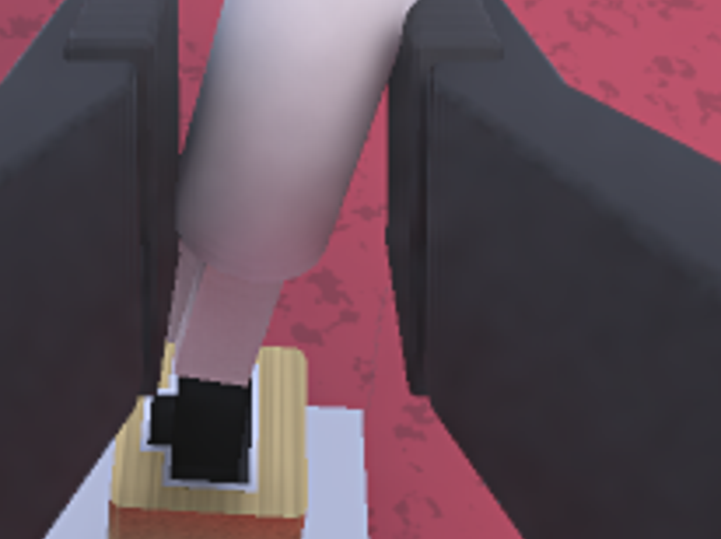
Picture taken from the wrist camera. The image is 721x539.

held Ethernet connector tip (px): [212, 328]
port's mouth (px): [212, 422]
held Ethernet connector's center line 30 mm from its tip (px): [291, 79]
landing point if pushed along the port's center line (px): [204, 393]
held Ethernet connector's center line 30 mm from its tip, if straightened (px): [240, 73]

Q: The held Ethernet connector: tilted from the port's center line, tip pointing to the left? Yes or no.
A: yes

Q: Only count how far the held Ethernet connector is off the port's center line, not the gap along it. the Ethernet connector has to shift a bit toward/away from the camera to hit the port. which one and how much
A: toward, 3.0 mm

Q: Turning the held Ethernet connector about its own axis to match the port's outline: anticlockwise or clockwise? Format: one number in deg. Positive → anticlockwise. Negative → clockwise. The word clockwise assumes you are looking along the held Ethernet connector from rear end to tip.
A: 0
